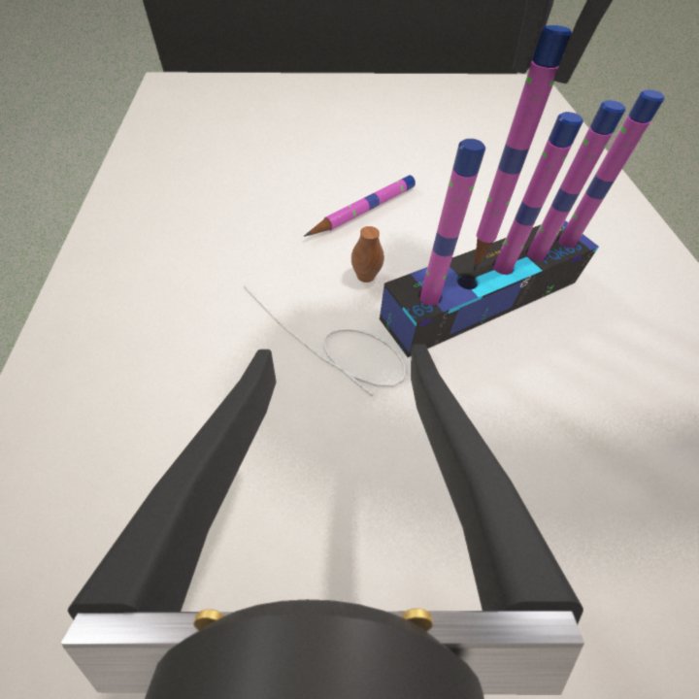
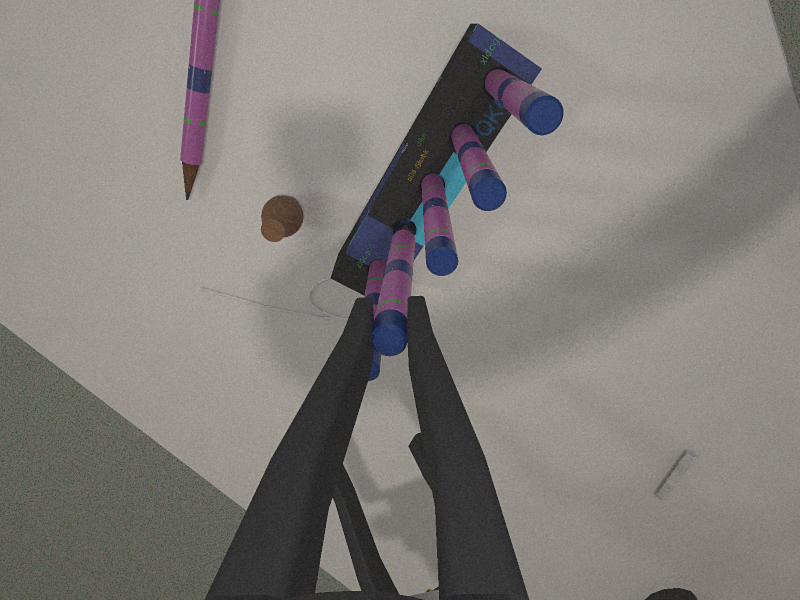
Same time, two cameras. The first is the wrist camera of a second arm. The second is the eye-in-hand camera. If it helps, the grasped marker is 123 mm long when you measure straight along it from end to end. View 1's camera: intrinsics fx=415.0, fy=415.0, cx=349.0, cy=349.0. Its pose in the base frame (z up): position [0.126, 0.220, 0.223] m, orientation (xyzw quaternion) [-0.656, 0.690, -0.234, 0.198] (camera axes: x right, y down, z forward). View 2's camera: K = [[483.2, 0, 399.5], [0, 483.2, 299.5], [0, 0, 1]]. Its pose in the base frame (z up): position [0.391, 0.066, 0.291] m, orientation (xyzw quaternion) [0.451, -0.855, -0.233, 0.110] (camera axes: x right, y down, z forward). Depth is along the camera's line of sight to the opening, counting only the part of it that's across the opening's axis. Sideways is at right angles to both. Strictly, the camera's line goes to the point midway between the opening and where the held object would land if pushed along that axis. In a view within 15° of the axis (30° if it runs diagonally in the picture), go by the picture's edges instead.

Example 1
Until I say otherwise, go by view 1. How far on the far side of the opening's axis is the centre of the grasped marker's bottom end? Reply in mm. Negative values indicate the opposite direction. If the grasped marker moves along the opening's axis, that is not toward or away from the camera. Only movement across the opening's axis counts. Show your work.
View 1: leading end at (474, 269), opening at (468, 281)
View 2: leading end at (405, 226), opening at (404, 230)
Let g be the gap along the axis, d the offset away from view 1's camera, and s the offset to the right in view 1
s ≈ 1.3 mm
In view 1 it looks 7.7 mm out along the axis: 0.74 g + 0.67 d = 7.7
In view 2 it looks -2.3 mm out along the axis: 0.37 g - 0.92 d - 0.15 s = -2.3
Solving: g = 6.1 mm, d = 4.7 mm
=> +4.7
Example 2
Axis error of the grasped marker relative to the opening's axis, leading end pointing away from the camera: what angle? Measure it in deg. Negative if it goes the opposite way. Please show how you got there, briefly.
Leading end at (474, 269)
50 mm back along its center line: (499, 196)
If it were straight, that would be at (500, 200)
The difference has a component of 4.0 px away from the camera
At about 1.08 px/mm, that's 4.0 / 1.08 = 3.7 mm
Its tail end leans asin(3.7 / 50) = 4° that way, so its leading end points towards the camera
=> -4
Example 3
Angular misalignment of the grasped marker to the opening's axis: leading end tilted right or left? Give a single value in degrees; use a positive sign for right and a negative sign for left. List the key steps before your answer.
Leading end at (474, 269)
50 mm back along its center line: (499, 196)
If it were straight, that would be at (500, 200)
The difference has a component of 2.2 px left
At about 1.92 px/mm, that's 2.2 / 1.92 = 1.1 mm
Its tail end leans asin(1.1 / 50) = 1° that way, so its leading end points right
=> +1
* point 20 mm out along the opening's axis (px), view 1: (477, 257)
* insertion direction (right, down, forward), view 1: [-0.03, 0.58, 0.81]
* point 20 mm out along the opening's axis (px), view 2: (404, 244)
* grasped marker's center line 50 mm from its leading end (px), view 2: (400, 259)
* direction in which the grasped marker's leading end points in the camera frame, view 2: [0.05, -0.43, 0.90]
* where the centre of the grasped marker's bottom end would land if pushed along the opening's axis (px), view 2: (405, 222)
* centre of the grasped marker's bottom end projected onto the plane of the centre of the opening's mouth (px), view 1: (471, 276)
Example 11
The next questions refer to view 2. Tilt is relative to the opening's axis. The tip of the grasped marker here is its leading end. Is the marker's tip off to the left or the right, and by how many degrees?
The right, 2°
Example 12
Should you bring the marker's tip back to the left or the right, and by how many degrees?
The left, 2°
